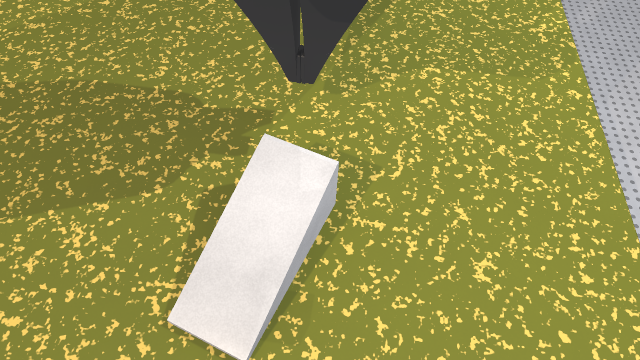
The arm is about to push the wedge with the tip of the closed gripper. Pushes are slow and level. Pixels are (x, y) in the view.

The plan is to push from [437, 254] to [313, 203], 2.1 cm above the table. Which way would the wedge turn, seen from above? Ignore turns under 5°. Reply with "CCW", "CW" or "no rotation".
CCW
